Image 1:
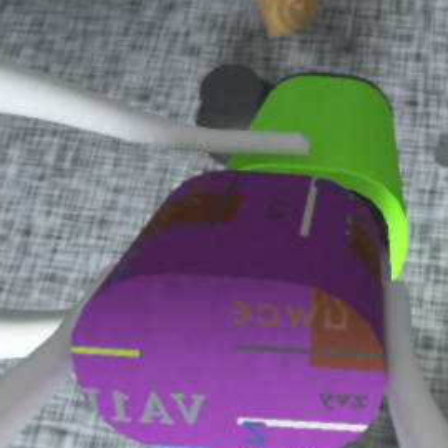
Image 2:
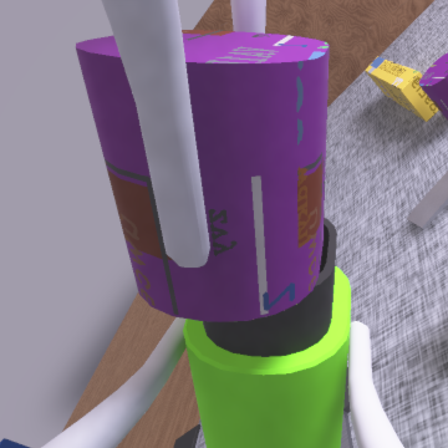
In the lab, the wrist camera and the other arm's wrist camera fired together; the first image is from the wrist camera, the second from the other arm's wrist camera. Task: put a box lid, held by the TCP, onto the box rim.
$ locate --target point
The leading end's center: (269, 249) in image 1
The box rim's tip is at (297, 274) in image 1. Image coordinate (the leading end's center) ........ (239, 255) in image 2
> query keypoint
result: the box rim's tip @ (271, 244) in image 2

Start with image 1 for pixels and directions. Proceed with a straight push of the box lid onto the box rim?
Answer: Not yet. Shift the box lid 6 mm to the right and 4 mm further from the camera. Then push it straight on.
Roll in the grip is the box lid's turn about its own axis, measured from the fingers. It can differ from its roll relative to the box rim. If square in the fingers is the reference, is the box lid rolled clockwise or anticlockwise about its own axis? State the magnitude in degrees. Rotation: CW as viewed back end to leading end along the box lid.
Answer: 0°
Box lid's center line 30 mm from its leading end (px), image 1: (233, 364)
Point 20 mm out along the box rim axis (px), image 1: (282, 346)
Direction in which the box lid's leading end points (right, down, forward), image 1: [0.00, -0.47, 0.88]
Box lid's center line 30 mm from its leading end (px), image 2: (220, 60)
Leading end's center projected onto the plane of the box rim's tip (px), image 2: (239, 255)
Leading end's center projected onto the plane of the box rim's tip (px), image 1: (269, 248)
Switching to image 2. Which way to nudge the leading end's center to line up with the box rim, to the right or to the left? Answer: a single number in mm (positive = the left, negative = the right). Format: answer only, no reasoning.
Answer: -6
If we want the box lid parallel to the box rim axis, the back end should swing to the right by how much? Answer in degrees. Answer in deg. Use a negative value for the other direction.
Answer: 0
